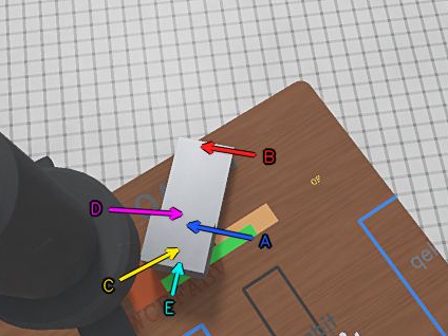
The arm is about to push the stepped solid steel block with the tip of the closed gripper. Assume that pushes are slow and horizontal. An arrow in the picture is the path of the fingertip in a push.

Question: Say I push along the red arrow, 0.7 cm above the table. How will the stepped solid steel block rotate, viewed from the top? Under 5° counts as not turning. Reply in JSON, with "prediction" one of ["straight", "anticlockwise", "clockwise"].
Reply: {"prediction": "anticlockwise"}

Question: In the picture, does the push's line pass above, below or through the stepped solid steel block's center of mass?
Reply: Above it

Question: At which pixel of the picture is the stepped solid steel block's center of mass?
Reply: (187, 221)
